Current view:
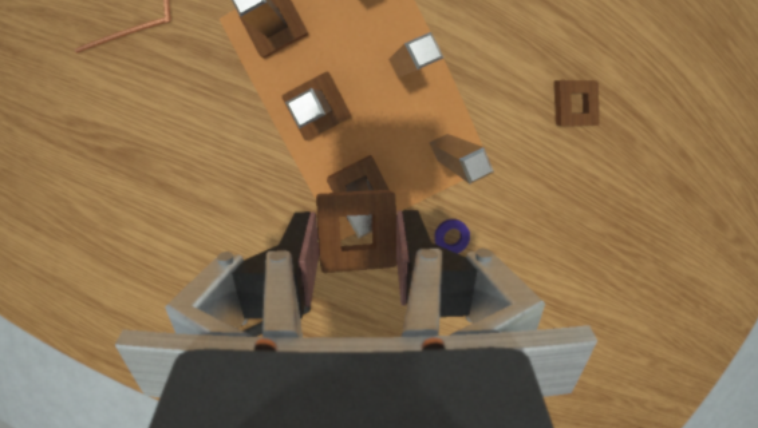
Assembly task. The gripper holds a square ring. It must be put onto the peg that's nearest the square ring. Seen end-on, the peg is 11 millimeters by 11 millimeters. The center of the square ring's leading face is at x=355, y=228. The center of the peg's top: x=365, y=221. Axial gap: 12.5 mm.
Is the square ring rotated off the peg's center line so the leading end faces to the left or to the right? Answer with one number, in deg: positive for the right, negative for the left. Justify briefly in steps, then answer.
Leading end at x=355, y=228
10 mm back along its center line: x=359, y=234
If it were straight, that would be at x=355, y=237
The difference has a component of 3.9 px to the right
At about 3.06 px/mm, that's 3.9 / 3.06 = 1.3 mm
Its back end leans asin(1.3 / 10) = 7° that way, so its leading end points to the left
Answer: -7

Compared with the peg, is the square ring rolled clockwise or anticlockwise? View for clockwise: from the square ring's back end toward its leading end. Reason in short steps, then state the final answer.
Across its leading end, its midline runs from x=317, y=231 to x=391, y=226
Matched to the peg, that would run from x=322, y=246 to x=387, y=210
So it's rolled about 26° clockwise
Answer: clockwise

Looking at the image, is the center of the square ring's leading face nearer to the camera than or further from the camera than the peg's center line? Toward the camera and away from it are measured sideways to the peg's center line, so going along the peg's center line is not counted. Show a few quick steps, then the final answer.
Leading end at x=355, y=228, peg at x=365, y=221
Gap along the axis ≈ 12.5 mm
Pushed straight on, it lands at x=354, y=218
Its miss has a component of 4.3 px nearer to the camera
Scale that way ≈ 2.52 px/mm
Offset = 4.3 / 2.52 = 1.7 mm
Answer: nearer

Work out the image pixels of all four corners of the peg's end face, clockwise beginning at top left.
x=350, y=217, x=370, y=207, x=380, y=226, x=360, y=235

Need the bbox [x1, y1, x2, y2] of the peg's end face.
[350, 207, 380, 235]

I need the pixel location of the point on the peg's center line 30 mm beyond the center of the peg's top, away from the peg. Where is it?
x=369, y=249

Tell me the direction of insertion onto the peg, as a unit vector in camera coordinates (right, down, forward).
[-0.08, -0.33, 0.94]

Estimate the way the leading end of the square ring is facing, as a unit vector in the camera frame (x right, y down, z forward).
[-0.20, -0.24, 0.95]
